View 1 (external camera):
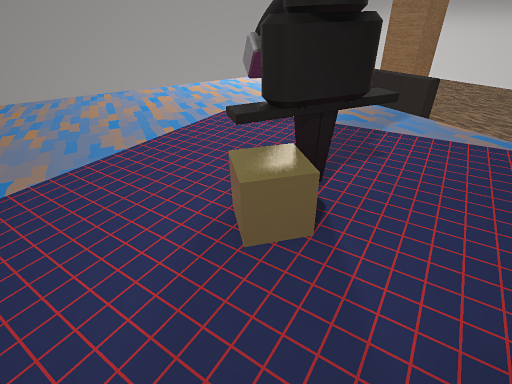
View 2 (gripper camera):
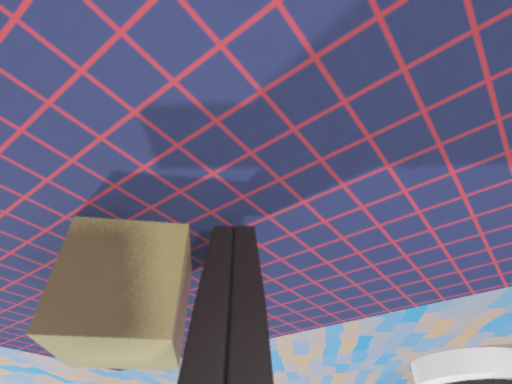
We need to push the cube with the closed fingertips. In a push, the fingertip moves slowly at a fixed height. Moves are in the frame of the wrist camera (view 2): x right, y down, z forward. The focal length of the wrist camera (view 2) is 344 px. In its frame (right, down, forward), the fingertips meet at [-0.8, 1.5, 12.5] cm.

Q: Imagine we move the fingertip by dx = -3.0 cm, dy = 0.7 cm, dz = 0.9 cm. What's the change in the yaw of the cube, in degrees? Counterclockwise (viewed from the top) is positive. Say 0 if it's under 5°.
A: 20

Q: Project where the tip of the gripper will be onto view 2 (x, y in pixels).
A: [160, 248]
